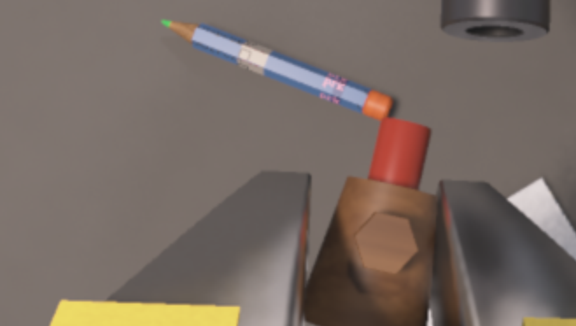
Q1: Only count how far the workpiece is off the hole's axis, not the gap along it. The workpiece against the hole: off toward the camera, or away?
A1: away

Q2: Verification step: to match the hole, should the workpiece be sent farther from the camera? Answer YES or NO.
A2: NO

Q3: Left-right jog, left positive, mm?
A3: -11.1 mm

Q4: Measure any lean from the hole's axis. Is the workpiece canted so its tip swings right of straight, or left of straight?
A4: Right
